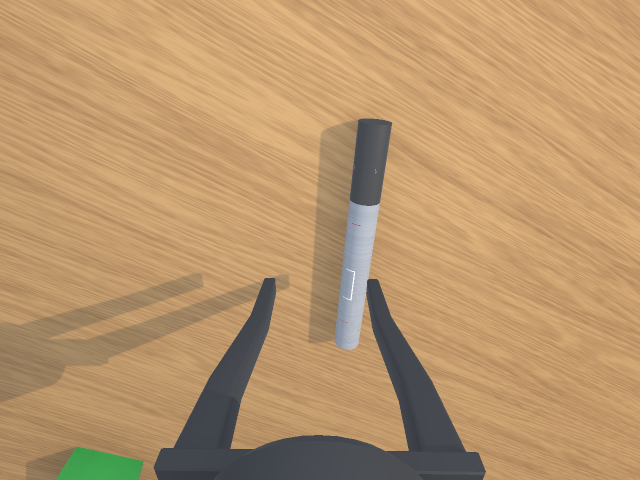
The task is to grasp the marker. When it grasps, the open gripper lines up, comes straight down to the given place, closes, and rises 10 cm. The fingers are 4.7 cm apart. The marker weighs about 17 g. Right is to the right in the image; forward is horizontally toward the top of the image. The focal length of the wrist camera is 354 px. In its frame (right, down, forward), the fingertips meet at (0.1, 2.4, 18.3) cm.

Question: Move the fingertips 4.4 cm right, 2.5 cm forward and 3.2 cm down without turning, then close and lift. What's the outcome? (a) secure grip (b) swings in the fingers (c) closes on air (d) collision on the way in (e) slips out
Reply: d

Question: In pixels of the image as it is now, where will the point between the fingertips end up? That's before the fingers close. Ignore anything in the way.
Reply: (400, 216)
